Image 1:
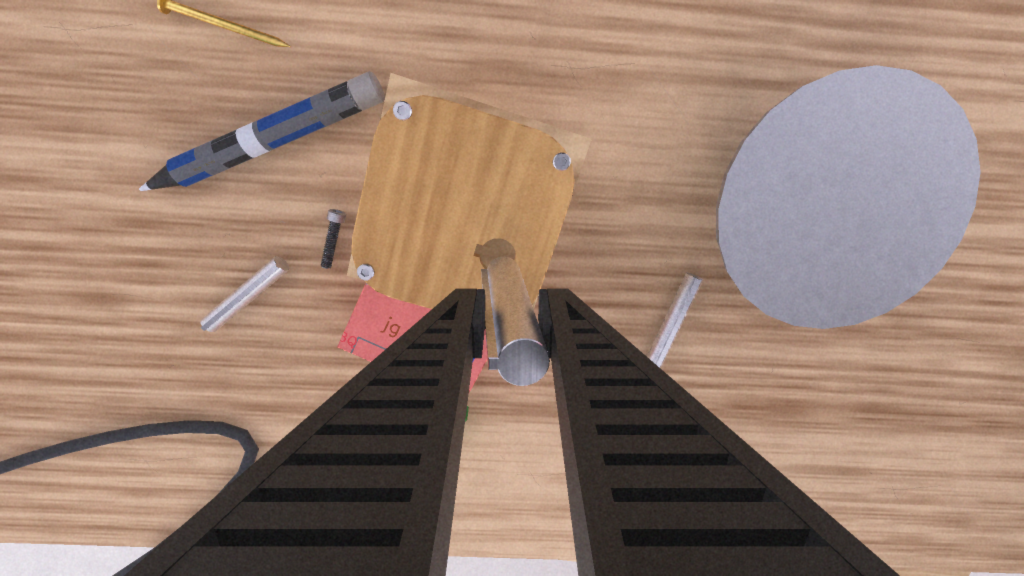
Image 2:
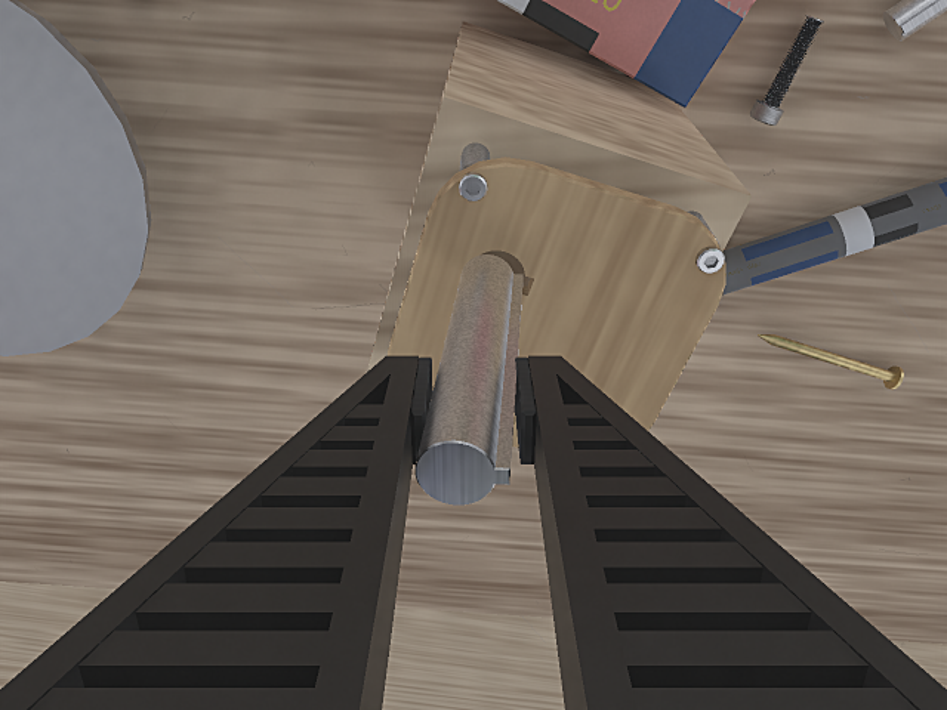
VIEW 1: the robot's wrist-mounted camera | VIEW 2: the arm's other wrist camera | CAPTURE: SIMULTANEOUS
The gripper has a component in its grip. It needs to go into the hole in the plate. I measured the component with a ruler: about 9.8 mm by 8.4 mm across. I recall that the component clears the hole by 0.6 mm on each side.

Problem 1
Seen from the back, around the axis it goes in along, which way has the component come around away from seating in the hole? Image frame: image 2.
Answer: Counterclockwise
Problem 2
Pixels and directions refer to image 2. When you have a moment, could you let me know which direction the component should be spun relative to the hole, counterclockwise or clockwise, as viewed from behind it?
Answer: Clockwise
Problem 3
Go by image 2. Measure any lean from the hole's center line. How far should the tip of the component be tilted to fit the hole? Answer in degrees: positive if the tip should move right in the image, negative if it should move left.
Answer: -3°
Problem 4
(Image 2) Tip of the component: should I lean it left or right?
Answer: Left.
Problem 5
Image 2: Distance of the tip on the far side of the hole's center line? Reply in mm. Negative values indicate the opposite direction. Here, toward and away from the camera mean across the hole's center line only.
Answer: -3
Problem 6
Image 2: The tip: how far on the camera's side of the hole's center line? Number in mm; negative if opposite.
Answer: 3
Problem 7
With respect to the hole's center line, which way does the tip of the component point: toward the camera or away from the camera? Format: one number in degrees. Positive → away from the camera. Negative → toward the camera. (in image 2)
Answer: 2
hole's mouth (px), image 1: (497, 256)
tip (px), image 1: (503, 272)
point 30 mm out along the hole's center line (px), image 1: (497, 291)
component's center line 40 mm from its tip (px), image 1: (518, 340)
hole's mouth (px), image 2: (496, 277)
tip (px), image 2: (487, 278)
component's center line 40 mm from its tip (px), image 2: (463, 426)
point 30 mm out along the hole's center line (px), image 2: (495, 376)
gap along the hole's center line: 6 mm
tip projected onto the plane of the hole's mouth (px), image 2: (487, 262)
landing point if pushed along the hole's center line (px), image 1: (503, 266)
